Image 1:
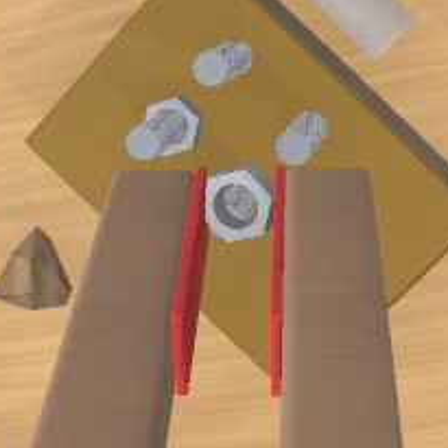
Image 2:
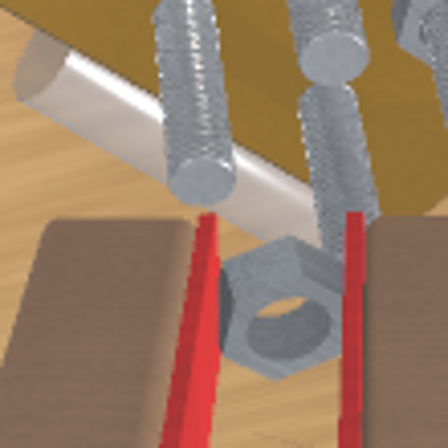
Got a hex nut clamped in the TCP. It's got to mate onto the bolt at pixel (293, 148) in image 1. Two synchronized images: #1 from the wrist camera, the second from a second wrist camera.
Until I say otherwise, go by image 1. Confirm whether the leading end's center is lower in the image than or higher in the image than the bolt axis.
lower
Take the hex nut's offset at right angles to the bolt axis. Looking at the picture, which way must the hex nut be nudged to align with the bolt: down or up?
Up
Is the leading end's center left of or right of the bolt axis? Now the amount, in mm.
4.6 mm left
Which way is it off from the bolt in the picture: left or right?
Left
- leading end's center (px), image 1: [245, 198]
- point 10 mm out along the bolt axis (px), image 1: [284, 159]
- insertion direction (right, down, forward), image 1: [0.23, -0.18, 0.96]
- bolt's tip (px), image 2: [202, 183]
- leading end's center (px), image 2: [275, 285]
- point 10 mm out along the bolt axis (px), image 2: [211, 265]
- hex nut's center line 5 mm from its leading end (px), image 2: [288, 329]
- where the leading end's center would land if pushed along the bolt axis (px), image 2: [254, 138]
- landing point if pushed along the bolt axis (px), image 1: [265, 175]
